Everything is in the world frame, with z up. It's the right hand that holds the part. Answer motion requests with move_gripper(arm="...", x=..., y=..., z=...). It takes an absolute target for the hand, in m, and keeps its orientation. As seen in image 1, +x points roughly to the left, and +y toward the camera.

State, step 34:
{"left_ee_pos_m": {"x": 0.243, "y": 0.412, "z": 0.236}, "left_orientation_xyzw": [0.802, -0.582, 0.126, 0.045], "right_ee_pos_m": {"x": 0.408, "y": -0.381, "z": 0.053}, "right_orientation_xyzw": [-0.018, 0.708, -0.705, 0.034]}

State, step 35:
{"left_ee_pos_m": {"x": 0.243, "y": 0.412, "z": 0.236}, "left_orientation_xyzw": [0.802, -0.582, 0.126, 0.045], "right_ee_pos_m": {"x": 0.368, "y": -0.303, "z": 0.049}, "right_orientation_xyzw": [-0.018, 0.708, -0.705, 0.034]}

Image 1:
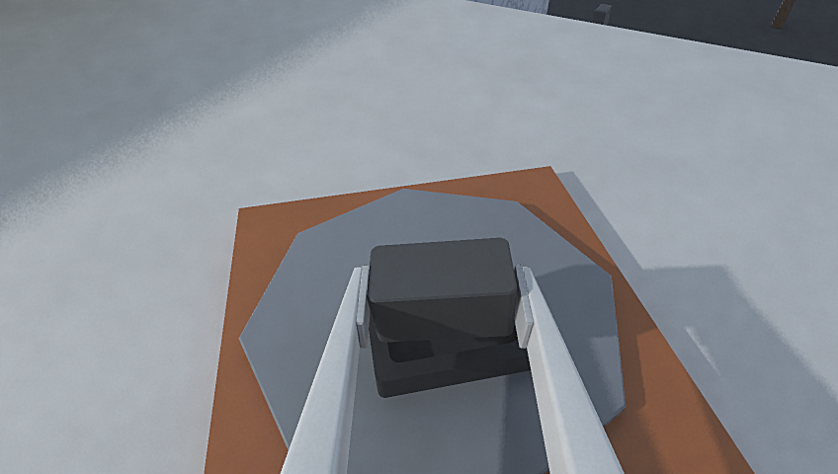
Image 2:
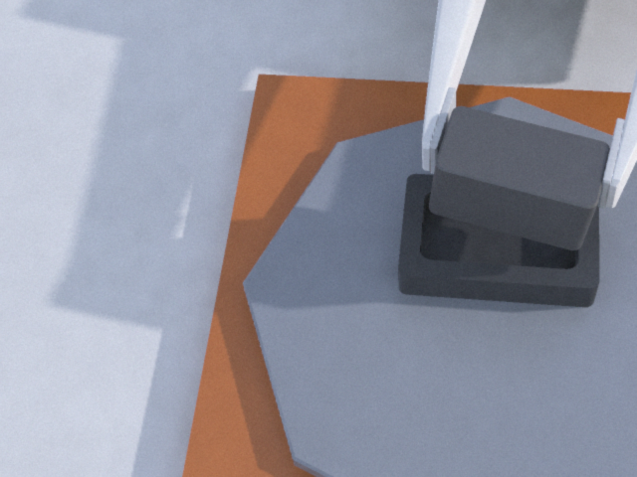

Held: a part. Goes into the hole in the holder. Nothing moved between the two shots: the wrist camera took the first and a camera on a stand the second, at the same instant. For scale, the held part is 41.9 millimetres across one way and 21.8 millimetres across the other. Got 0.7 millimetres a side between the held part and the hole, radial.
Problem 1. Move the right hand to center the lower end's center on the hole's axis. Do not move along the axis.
move_gripper(arm="right", x=0.366, y=-0.306, z=0.049)
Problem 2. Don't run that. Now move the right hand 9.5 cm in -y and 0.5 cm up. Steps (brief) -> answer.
Now at {"x": 0.368, "y": -0.303, "z": 0.049}
Move by {"x": 0.000, "y": -0.095, "z": 0.005}
x: 0.368 + 0.000 = 0.368
y: -0.303 - 0.095 = -0.398
z: 0.049 + 0.005 = 0.054
Final answer: move_gripper(arm="right", x=0.368, y=-0.398, z=0.054)
